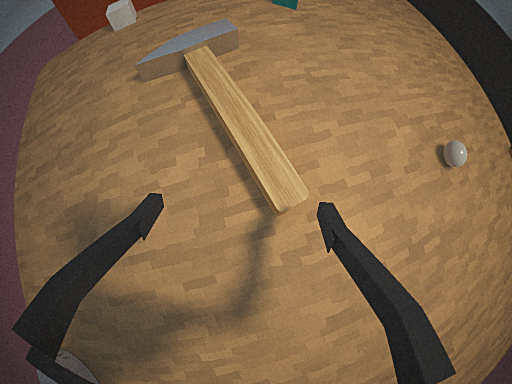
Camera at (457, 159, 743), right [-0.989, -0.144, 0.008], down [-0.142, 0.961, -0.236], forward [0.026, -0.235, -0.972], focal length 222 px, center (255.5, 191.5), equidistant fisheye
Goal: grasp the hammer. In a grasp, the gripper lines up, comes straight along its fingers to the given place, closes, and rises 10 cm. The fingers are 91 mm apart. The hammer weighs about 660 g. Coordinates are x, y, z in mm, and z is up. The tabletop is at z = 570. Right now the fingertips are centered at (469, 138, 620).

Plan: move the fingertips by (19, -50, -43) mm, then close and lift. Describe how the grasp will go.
A finger hits the hammer on the way in.

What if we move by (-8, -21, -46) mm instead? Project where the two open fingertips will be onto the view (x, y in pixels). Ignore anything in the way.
(199, 187) and (313, 193)

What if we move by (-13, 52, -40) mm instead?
(187, 280) and (310, 287)

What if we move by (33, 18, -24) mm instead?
(131, 224) and (255, 235)

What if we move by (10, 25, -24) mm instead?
(157, 239) and (289, 249)

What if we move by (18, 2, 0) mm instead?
(137, 199) and (287, 208)

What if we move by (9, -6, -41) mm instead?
(174, 202) and (291, 208)

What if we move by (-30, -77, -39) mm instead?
(238, 125) and (342, 134)
